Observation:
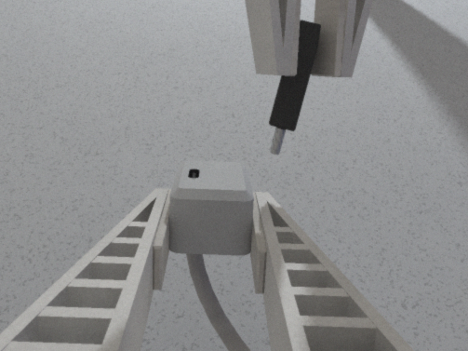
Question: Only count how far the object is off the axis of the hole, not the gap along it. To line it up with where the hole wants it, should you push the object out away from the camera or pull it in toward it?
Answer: Pull in

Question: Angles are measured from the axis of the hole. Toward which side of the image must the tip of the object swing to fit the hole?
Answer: Right

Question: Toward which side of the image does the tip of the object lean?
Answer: Left

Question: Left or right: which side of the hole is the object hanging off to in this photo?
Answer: right

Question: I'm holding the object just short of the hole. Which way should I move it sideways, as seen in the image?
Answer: Left.

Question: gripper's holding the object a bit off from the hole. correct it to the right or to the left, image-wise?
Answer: to the left

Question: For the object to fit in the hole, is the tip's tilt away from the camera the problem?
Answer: No

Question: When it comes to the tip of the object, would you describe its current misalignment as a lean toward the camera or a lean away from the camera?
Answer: Toward
